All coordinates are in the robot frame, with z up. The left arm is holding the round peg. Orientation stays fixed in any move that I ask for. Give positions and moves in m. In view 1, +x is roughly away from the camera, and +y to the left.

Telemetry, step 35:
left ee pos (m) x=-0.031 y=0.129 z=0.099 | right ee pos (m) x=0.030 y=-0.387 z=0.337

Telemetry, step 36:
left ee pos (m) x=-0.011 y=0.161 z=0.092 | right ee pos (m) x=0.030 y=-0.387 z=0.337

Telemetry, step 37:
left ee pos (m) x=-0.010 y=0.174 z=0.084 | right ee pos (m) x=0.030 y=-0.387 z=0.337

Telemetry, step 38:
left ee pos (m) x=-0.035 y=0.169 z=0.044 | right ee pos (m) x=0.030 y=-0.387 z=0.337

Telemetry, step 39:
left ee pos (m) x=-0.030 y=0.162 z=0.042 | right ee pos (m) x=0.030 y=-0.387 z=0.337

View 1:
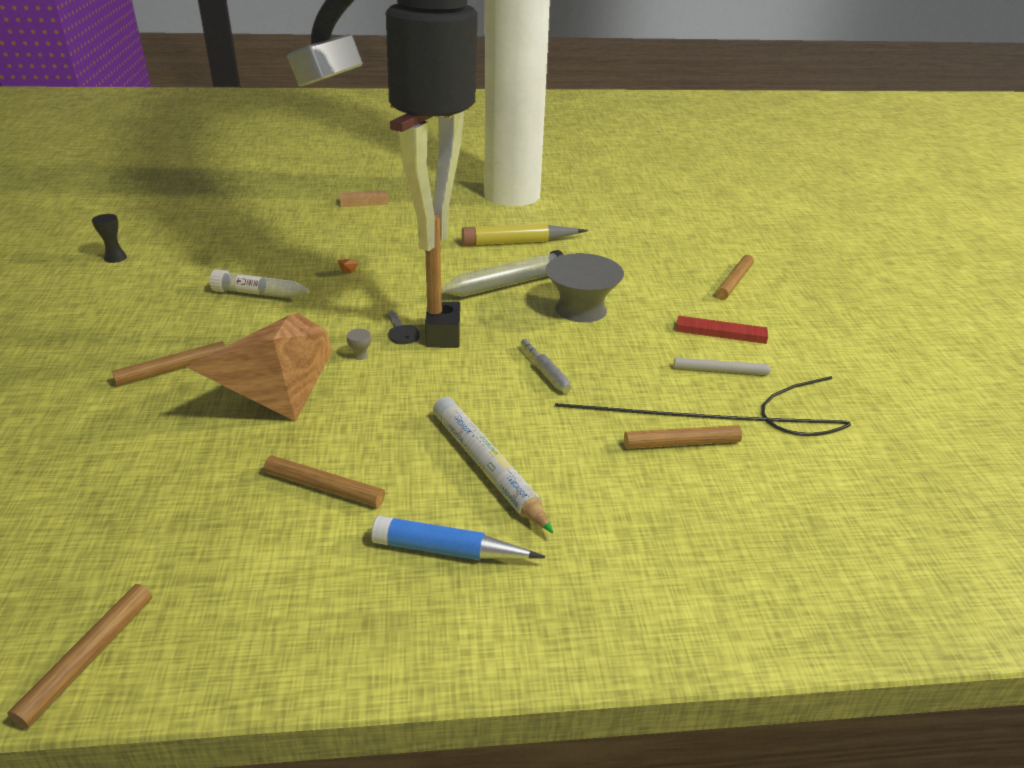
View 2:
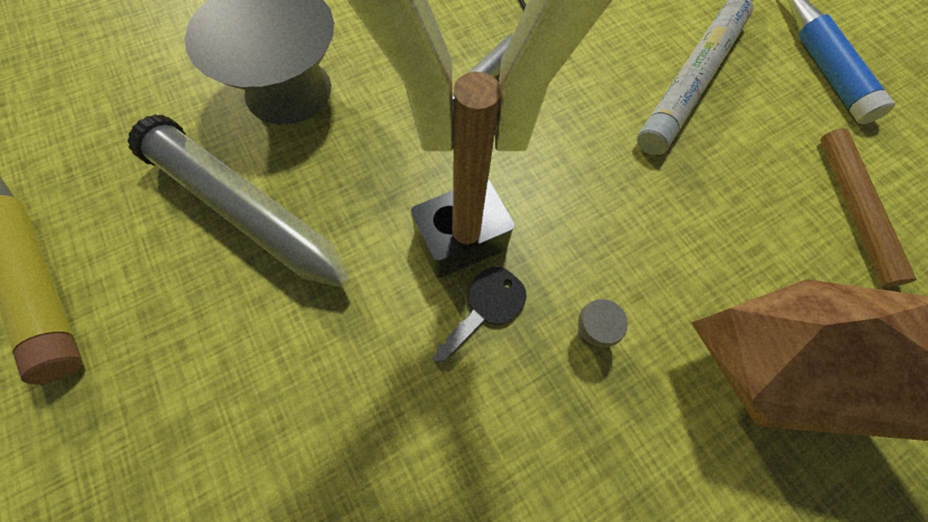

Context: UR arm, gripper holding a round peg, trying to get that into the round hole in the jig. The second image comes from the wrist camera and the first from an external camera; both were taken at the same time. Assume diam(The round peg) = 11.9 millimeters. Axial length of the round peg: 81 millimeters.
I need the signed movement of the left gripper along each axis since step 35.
x=0.001 y=0.033 z=-0.057
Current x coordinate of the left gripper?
-0.030
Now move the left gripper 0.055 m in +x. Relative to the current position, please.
x=0.055 y=0.000 z=0.000
